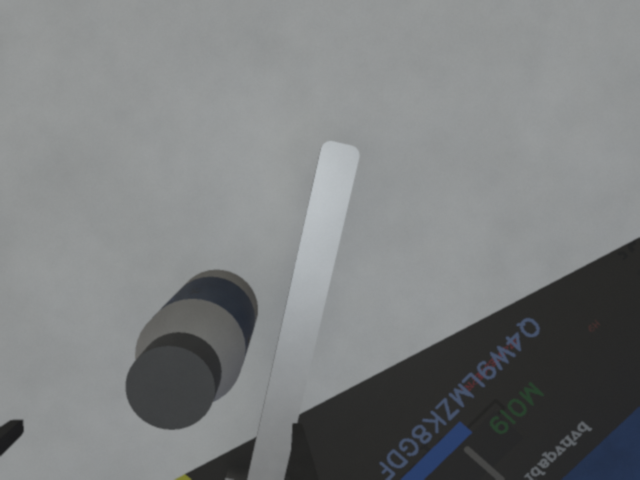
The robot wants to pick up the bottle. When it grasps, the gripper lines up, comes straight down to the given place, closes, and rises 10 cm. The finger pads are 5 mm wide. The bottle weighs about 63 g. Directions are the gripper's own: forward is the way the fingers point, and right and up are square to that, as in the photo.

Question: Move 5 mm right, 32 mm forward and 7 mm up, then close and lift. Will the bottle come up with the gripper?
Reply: Yes

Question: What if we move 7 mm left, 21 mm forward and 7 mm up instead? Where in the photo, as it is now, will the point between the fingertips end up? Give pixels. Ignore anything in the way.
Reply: [156, 374]

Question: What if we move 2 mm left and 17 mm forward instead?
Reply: [167, 400]
